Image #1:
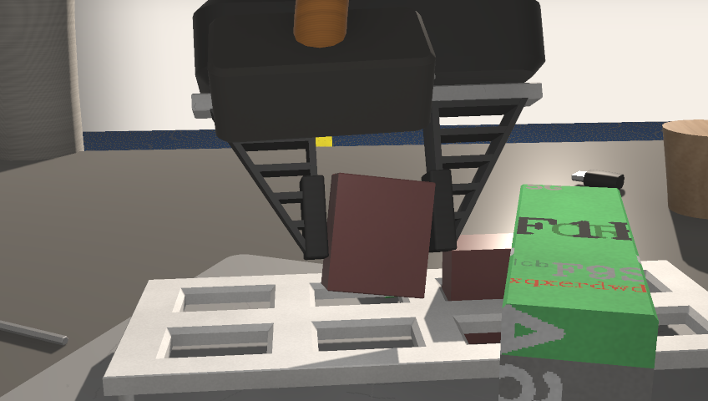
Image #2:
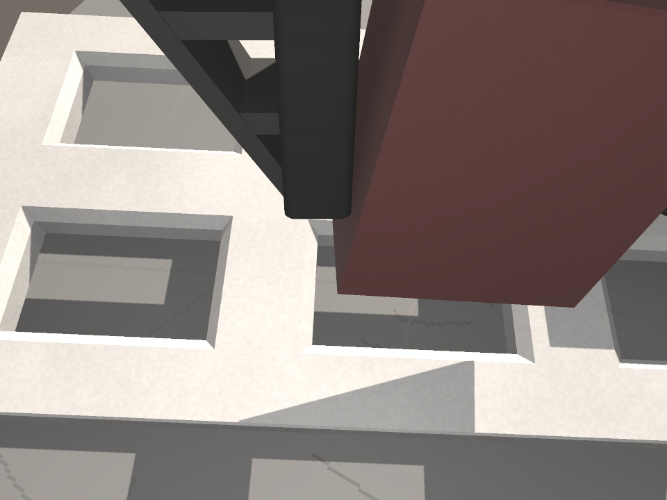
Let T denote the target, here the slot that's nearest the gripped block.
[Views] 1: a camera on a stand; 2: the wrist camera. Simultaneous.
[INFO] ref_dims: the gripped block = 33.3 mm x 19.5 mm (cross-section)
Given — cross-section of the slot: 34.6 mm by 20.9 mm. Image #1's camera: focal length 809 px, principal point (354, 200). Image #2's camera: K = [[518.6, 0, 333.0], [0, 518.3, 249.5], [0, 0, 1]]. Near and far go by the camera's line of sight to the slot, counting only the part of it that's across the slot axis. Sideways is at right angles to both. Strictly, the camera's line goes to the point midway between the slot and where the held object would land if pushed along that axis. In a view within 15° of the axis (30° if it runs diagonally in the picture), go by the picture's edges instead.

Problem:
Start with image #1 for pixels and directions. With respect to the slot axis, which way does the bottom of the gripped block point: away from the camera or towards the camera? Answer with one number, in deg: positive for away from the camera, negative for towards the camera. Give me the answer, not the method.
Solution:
-16

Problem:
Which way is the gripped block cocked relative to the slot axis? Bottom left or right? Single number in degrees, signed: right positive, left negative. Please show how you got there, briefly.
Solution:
Bottom at (371, 291)
30 mm back along its center line: (379, 205)
If it were straight, that would be at (370, 208)
The difference has a component of 9.2 px right
At about 2.91 px/mm, that's 9.2 / 2.91 = 3.2 mm
Its tail end leans asin(3.2 / 30) = 6° that way, so its bottom points left
So: -6

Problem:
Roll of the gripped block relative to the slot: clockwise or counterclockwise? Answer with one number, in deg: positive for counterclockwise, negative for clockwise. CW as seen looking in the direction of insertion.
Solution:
4
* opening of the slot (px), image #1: (366, 333)
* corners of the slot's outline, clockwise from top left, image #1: (316, 323), (411, 319), (419, 344), (318, 348)
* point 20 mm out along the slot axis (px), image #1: (366, 280)
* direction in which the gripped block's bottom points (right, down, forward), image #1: [-0.10, 1.00, 0.00]
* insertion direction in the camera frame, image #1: [0.01, 0.96, 0.27]
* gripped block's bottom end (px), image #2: (445, 247)
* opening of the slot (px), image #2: (414, 287)
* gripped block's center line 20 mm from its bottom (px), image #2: (501, 136)
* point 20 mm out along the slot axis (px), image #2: (439, 234)
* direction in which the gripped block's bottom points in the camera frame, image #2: [-0.17, 0.64, 0.75]
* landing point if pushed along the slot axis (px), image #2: (424, 287)
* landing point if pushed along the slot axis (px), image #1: (371, 333)
